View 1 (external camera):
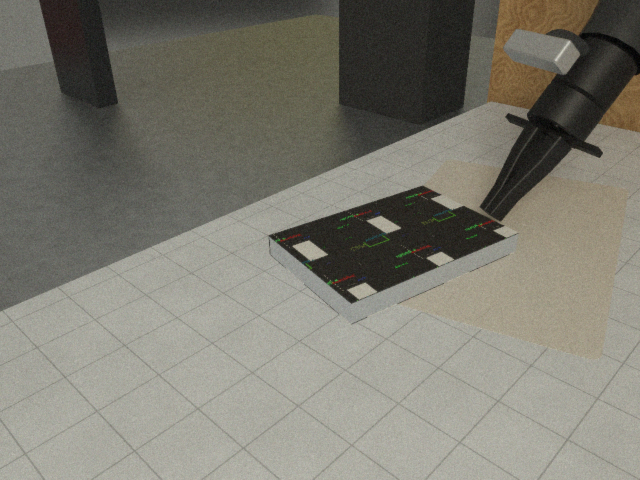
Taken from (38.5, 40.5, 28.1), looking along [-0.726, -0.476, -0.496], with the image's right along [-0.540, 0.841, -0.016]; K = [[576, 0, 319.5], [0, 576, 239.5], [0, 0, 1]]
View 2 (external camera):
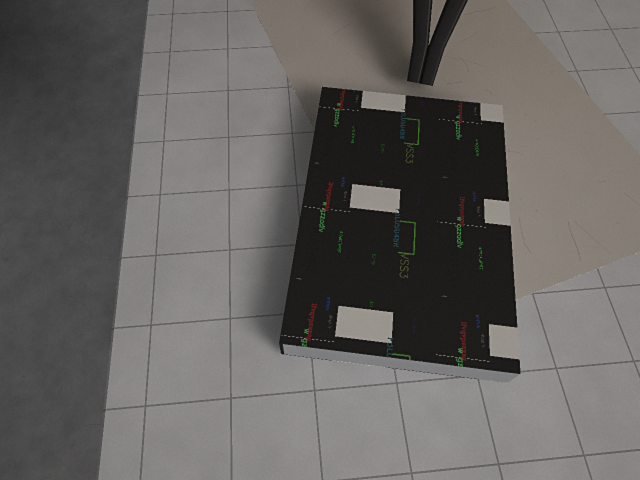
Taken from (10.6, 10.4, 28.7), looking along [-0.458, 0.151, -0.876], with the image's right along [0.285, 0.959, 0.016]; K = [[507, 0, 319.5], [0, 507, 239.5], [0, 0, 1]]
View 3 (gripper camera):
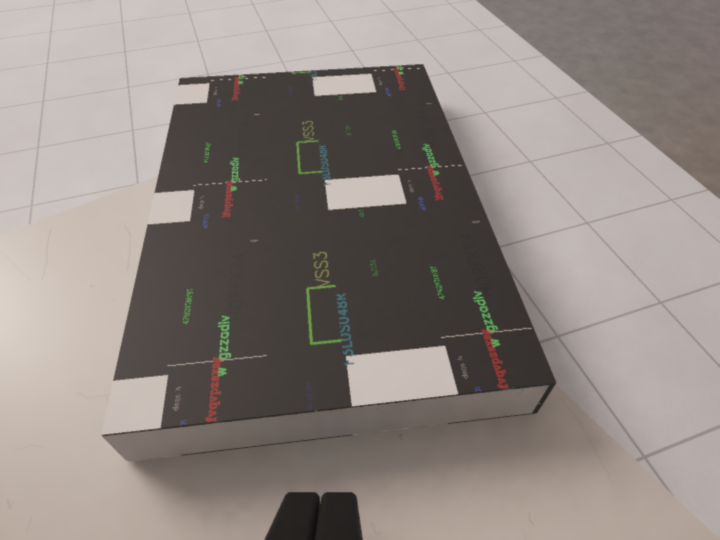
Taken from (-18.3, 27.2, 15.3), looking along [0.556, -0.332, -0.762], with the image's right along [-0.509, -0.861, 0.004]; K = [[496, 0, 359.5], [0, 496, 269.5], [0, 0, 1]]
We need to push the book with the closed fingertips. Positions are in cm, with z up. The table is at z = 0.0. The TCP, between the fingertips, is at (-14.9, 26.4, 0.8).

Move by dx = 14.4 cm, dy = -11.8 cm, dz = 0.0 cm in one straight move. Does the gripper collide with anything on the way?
Yes.

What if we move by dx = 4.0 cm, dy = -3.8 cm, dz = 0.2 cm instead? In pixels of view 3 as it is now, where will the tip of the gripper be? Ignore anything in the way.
(365, 350)

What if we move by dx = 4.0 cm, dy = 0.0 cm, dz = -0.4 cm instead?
(262, 412)
